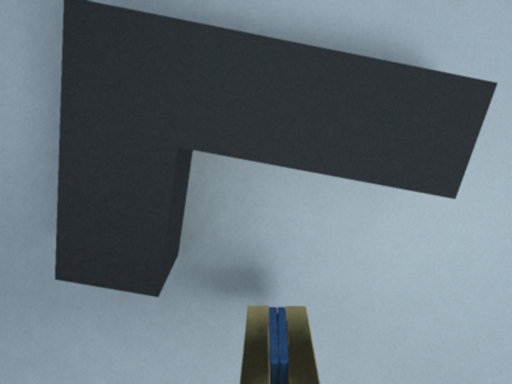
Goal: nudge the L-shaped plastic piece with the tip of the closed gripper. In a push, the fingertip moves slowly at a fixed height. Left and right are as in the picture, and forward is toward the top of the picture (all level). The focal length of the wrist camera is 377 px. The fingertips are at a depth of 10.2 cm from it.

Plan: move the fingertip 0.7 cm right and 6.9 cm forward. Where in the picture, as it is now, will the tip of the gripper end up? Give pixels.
(312, 56)

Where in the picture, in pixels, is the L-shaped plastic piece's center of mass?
(226, 133)

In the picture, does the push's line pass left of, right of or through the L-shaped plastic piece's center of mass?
Right of it

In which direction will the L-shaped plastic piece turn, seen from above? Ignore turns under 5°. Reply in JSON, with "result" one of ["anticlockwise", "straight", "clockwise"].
{"result": "anticlockwise"}
